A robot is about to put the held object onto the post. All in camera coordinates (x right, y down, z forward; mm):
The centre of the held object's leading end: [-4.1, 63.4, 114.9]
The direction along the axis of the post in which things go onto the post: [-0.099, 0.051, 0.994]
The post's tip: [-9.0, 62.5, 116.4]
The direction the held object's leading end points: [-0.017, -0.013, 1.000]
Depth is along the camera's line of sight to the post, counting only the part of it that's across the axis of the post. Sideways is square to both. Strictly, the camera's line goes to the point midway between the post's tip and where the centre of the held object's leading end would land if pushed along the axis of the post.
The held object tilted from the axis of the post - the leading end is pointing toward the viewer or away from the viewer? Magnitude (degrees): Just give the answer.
3° toward

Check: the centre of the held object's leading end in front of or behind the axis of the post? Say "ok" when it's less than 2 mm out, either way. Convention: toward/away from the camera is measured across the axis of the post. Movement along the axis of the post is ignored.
ok

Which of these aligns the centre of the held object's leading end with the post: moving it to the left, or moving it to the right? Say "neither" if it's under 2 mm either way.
Left

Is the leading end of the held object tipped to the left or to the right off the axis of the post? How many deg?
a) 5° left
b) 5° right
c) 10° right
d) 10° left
b
